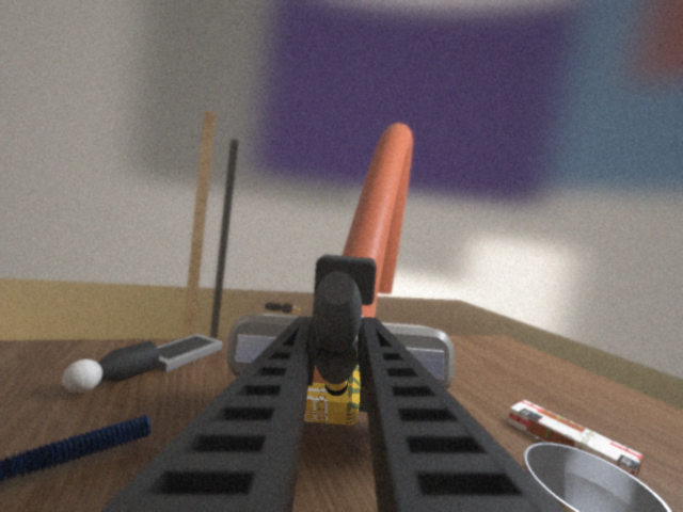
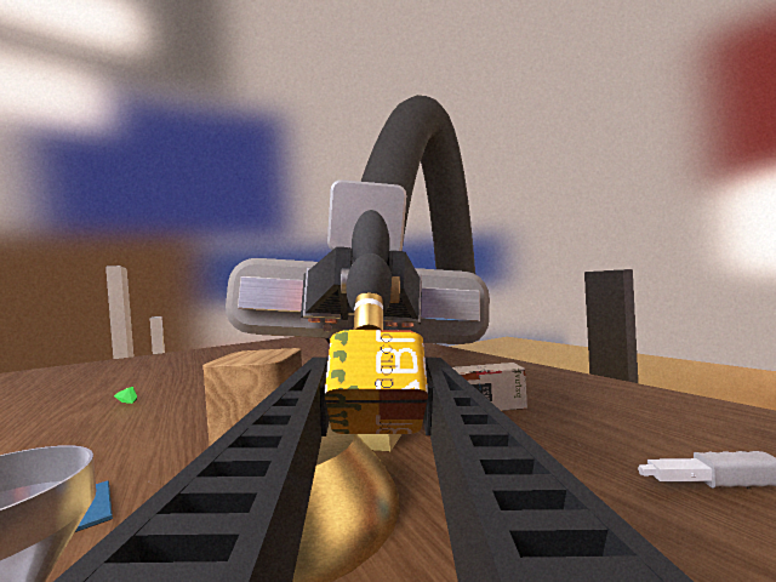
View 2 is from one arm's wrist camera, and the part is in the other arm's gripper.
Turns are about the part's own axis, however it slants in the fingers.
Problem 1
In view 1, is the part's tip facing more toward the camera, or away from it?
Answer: away
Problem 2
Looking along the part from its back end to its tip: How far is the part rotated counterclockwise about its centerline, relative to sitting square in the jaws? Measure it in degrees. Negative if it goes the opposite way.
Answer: -3.4
